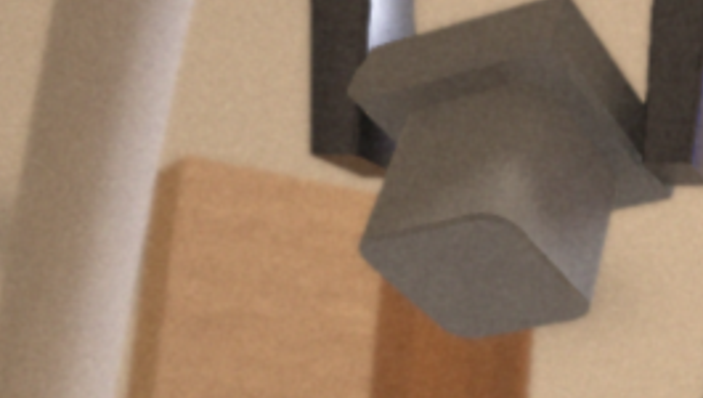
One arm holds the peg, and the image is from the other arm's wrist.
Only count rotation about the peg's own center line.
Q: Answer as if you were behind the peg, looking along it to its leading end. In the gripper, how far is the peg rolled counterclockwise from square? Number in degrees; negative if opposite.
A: -19

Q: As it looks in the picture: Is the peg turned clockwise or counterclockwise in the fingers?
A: Counterclockwise

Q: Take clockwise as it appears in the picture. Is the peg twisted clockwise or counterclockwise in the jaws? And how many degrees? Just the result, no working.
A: Counterclockwise, 19 degrees

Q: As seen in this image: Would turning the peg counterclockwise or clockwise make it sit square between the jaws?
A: Clockwise
